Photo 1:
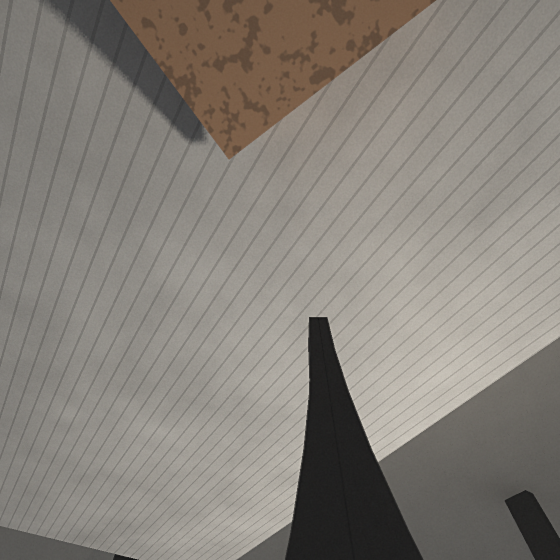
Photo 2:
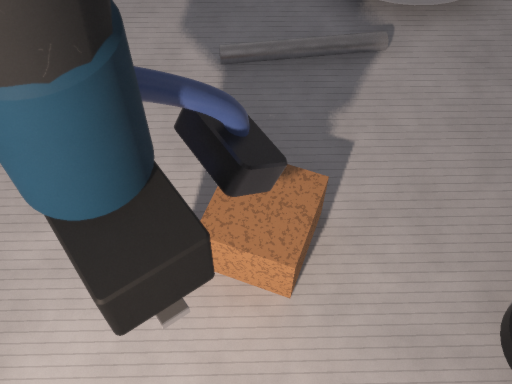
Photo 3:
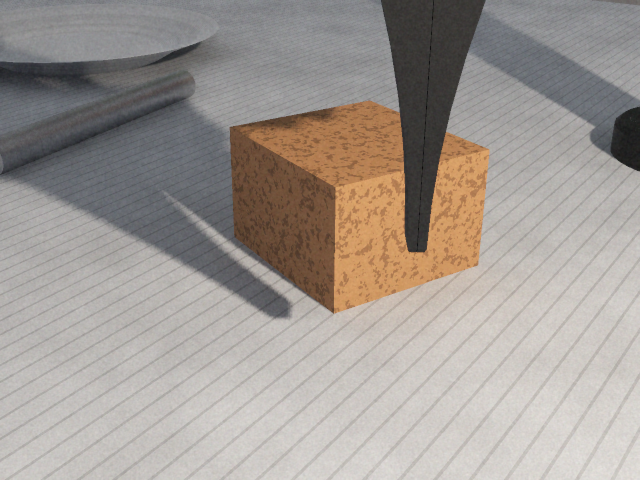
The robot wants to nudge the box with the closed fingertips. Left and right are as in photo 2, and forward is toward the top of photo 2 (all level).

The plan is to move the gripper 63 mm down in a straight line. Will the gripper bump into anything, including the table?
Yes.
